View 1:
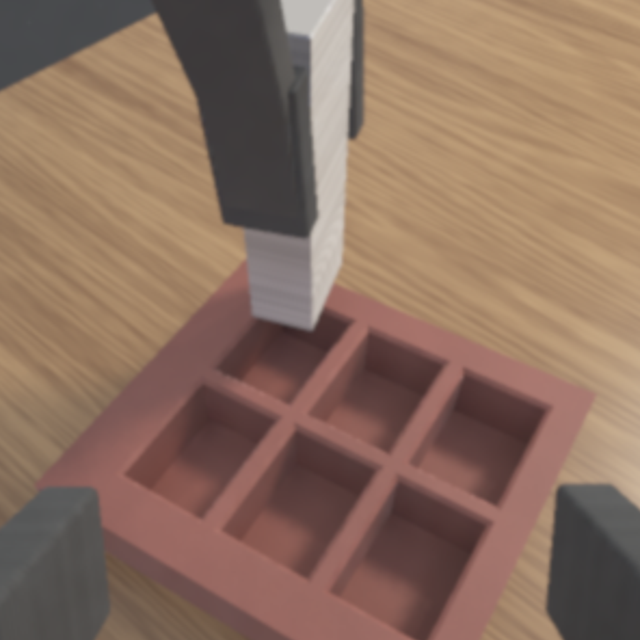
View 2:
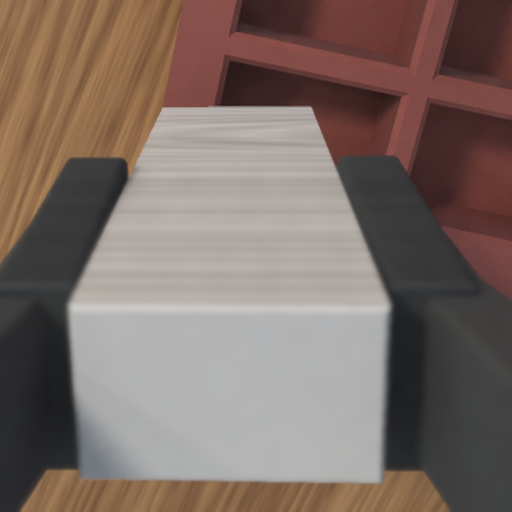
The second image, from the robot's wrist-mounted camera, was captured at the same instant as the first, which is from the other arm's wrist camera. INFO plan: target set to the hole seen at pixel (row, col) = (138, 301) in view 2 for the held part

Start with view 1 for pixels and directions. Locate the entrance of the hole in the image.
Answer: [284, 343]
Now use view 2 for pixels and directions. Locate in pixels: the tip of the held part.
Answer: [237, 151]
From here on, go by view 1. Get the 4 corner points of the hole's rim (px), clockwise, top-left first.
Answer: [280, 290], [350, 321], [288, 402], [214, 366]
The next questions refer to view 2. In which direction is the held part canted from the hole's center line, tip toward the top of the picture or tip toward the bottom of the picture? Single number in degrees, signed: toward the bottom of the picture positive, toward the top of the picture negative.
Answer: 0
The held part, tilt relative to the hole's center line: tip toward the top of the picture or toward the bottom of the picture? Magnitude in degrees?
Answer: 0°
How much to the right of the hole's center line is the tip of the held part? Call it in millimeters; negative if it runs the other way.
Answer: -12.3
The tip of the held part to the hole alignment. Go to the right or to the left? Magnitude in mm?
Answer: right, 12.3 mm
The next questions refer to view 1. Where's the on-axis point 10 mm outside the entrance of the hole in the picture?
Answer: [283, 318]
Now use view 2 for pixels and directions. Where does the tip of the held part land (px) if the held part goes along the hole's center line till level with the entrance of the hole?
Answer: [237, 138]
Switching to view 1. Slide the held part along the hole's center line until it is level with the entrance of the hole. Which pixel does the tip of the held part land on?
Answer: [298, 312]
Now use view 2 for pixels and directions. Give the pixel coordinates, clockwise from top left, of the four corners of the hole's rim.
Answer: [229, 61], [402, 98], [371, 213], [204, 177]
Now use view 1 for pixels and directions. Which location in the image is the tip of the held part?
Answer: [298, 289]
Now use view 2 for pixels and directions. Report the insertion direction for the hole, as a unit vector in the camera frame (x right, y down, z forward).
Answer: [0.05, -0.22, 0.97]
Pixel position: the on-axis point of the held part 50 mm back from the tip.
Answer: [233, 266]
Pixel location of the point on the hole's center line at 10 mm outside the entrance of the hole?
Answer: [305, 152]
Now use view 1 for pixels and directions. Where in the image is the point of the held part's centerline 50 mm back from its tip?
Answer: [294, 123]
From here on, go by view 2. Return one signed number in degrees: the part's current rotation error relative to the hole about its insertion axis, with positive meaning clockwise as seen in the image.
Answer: -13
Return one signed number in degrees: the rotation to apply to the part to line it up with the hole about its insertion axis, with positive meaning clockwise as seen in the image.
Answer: 13
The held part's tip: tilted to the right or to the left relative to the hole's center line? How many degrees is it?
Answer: left, 1°
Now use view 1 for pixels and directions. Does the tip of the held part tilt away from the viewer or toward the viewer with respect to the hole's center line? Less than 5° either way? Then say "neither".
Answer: neither
